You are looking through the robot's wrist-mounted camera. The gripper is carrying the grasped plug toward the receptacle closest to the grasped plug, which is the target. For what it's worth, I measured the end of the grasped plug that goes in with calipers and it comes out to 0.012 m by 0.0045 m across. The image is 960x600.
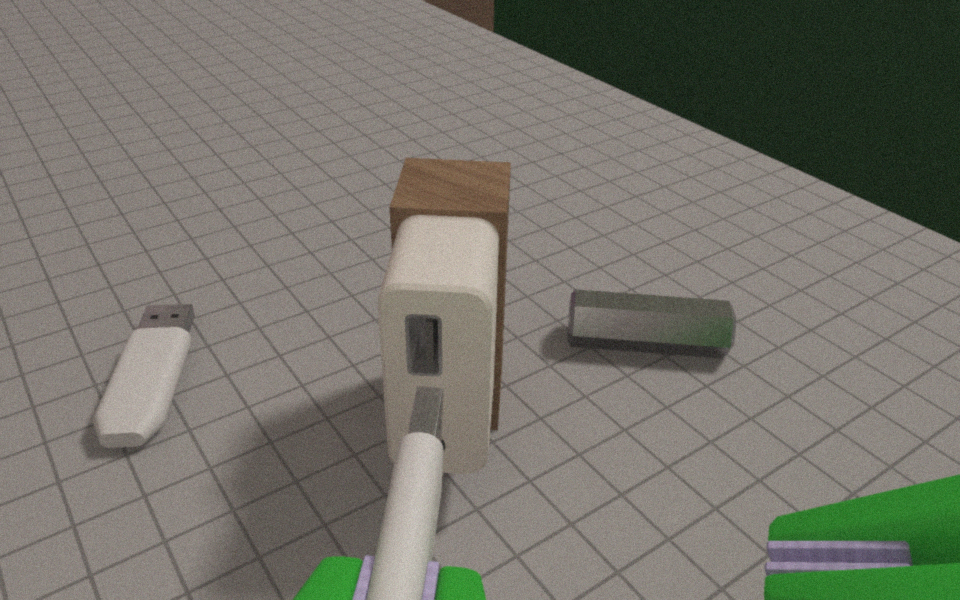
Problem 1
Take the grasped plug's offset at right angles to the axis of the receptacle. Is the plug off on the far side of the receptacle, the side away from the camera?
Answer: Yes
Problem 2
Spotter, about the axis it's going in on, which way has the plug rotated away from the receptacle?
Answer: Clockwise
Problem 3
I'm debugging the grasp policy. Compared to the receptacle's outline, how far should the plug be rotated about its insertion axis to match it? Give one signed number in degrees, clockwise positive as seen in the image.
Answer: -2.4°
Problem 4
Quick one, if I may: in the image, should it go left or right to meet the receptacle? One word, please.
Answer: left
